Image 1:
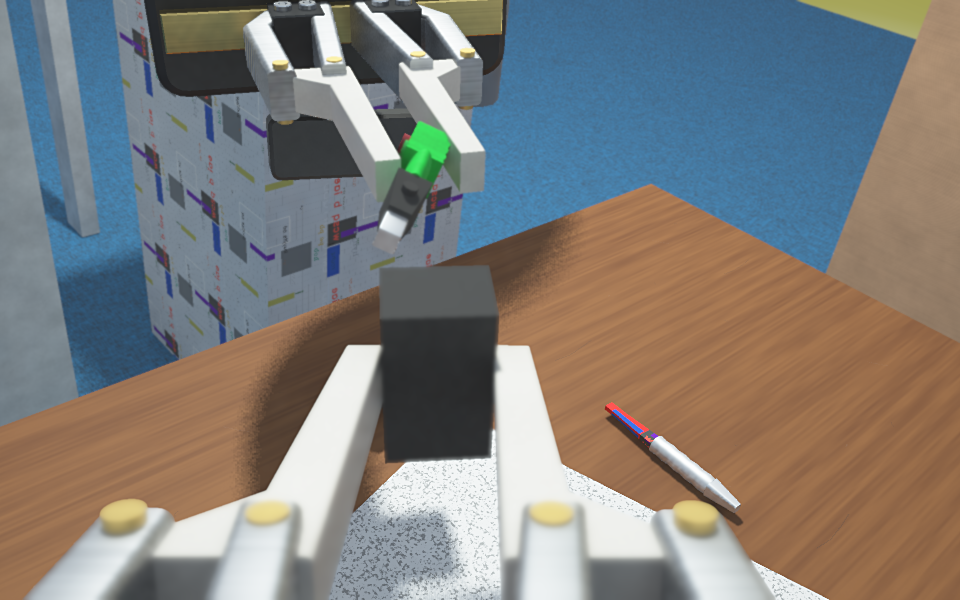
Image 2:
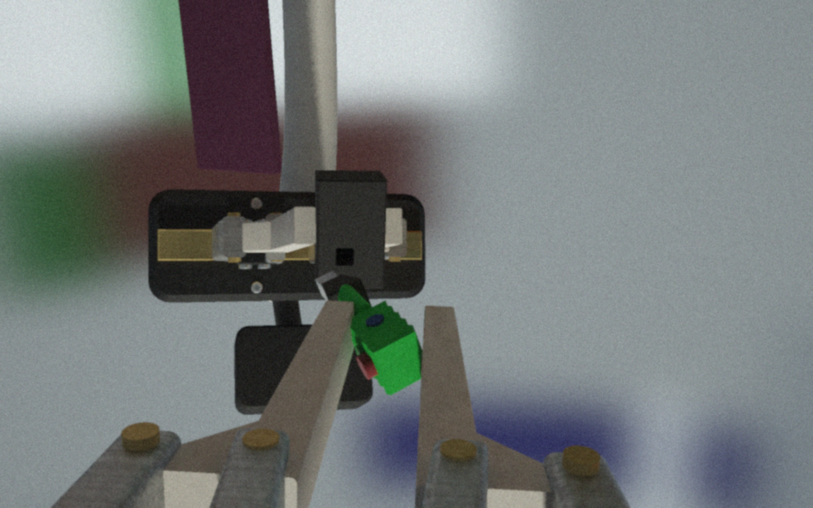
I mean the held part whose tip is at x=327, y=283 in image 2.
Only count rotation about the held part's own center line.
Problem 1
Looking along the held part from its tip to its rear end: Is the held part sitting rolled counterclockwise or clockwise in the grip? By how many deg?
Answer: 21.9° clockwise

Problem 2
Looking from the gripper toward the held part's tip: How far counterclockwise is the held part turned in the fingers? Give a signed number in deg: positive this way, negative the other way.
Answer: 21.9

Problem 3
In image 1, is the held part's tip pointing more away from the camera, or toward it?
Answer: Toward
